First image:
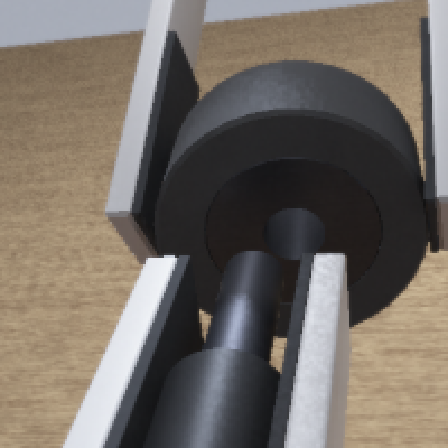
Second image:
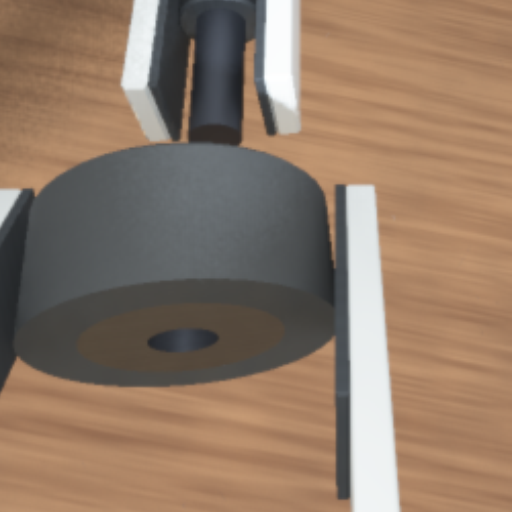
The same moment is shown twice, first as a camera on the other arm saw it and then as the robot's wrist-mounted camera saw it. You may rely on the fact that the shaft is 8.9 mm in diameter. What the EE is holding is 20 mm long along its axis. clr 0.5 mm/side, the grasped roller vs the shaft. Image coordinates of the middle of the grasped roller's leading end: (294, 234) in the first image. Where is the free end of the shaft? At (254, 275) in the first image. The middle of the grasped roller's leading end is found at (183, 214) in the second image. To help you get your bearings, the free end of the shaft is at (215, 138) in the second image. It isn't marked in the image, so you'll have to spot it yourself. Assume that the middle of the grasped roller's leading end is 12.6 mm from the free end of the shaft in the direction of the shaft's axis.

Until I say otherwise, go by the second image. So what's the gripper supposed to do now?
Tilt the grasped roller's back end 4° left, pivoting on its leading end. Shift the grasped roller 4.1 mm right and 2.3 mm to the near side. Then guide it straight on.
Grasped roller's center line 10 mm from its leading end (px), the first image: (296, 201)
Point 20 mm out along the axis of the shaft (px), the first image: (271, 203)
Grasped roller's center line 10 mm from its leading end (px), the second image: (183, 275)
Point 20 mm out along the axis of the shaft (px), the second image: (208, 254)
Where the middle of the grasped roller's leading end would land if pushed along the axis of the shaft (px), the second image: (189, 144)
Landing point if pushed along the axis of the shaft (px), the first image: (286, 281)
